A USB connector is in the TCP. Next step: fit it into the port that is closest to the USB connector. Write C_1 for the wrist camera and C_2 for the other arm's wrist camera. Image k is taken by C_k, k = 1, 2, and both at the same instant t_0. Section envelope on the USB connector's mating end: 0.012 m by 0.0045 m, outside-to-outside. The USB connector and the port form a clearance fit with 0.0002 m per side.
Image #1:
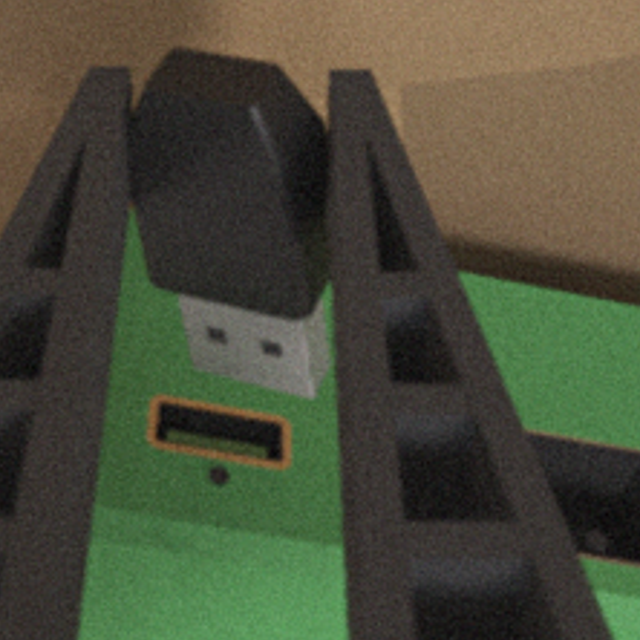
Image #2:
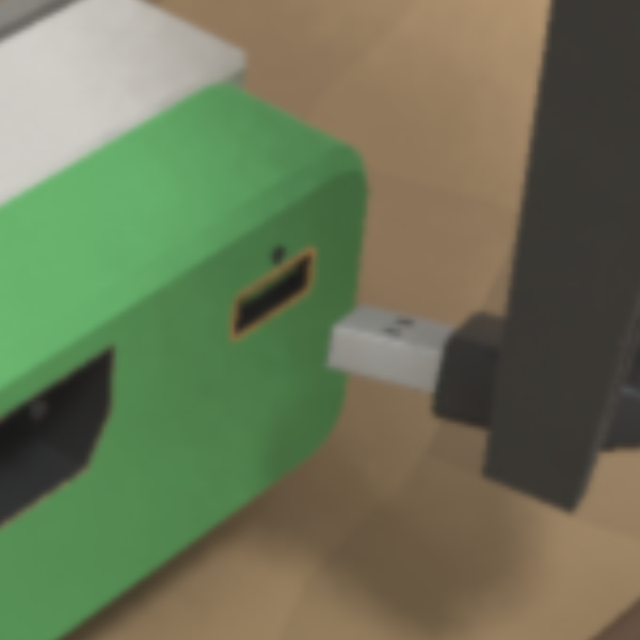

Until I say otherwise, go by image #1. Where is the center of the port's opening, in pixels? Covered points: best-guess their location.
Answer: x=220, y=432
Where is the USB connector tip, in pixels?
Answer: x=261, y=367
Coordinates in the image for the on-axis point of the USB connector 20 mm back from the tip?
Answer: x=234, y=204
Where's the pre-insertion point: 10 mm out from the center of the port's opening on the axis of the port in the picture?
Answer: x=245, y=361
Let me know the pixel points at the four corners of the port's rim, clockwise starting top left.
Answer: x=158, y=401, x=283, y=423, x=283, y=463, x=154, y=441
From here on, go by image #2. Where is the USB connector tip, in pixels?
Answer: x=342, y=334
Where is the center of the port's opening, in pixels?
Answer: x=272, y=293
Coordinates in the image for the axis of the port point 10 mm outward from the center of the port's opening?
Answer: x=345, y=334
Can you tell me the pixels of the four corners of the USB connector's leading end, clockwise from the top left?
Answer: x=332, y=325, x=361, y=303, x=353, y=343, x=324, y=367
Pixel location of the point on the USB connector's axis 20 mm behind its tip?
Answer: x=527, y=380
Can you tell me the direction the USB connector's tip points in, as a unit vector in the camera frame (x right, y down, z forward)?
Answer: [-0.93, -0.25, 0.25]
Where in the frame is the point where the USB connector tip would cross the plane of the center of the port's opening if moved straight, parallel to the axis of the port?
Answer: x=265, y=292
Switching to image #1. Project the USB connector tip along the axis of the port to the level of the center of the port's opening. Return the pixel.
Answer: x=233, y=442
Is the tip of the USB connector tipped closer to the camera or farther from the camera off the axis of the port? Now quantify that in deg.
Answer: 6 degrees farther
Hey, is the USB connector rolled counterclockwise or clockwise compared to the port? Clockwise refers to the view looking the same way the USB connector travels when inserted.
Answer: Clockwise
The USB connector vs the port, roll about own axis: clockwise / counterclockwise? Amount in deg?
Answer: 23 degrees clockwise
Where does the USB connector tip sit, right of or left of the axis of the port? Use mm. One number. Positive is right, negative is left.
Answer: 2
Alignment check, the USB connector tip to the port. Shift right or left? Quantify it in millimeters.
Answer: 2 mm left
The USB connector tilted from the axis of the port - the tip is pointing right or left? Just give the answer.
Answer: Right
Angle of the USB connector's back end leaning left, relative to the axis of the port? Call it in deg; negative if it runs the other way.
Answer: 20
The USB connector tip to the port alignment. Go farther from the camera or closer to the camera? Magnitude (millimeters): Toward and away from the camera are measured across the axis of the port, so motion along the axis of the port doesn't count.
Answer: 1 mm farther
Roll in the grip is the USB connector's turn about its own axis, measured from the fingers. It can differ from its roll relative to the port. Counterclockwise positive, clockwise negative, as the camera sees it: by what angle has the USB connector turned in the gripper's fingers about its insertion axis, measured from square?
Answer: -23°
